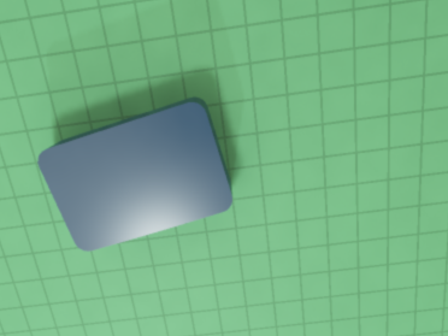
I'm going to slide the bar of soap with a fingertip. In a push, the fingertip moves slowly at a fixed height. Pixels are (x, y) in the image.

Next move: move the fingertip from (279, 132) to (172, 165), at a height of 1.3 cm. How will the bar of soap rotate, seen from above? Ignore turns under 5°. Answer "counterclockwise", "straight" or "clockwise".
straight
